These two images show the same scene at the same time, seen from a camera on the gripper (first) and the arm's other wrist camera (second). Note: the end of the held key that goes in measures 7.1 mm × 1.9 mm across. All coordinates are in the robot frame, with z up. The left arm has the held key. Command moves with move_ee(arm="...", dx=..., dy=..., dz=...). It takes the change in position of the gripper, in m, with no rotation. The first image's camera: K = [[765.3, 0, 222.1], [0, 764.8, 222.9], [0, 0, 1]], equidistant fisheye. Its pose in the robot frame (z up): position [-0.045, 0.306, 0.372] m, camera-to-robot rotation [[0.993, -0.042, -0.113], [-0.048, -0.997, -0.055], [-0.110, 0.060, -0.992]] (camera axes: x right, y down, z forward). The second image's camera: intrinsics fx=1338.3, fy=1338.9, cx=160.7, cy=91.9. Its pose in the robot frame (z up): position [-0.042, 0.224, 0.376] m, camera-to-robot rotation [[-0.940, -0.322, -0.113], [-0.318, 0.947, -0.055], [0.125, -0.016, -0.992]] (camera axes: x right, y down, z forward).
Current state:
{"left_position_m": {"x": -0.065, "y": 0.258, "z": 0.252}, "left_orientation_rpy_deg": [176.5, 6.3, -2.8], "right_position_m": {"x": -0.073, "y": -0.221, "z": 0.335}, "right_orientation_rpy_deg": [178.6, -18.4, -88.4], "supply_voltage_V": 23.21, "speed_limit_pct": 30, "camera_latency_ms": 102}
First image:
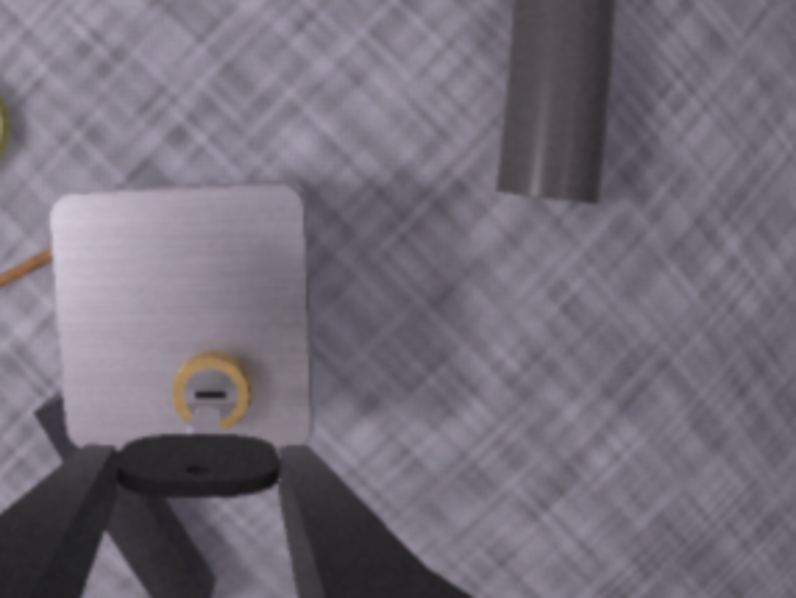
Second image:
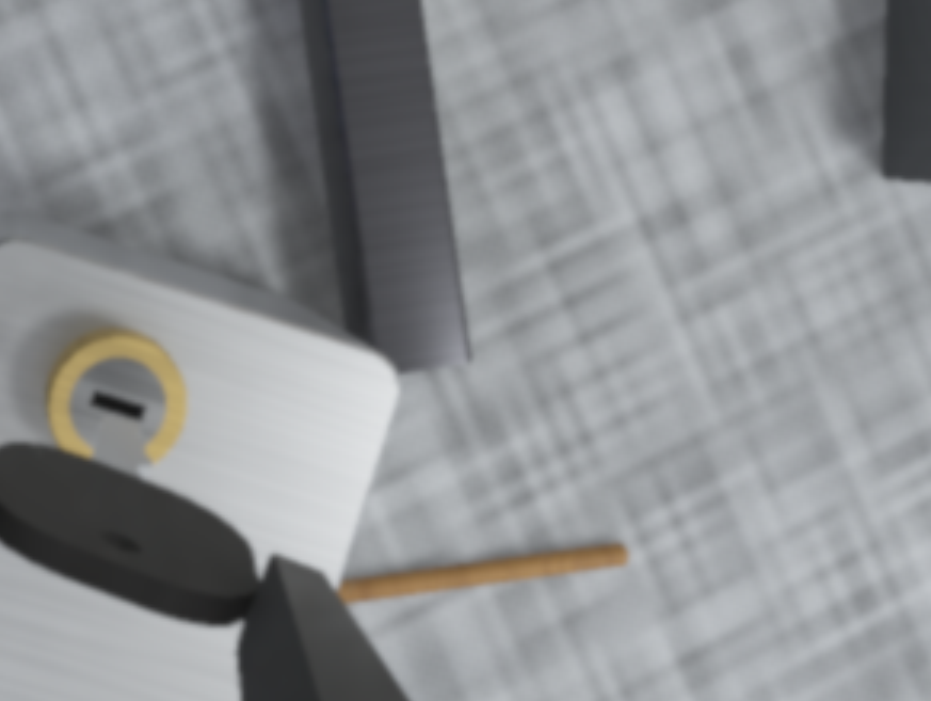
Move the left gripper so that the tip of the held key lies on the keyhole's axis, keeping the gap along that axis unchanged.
move_ee(arm="left", dx=0.000, dy=0.000, dz=0.000)

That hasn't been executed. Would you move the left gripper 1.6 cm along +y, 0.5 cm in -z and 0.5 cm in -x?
move_ee(arm="left", dx=-0.005, dy=0.016, dz=-0.005)
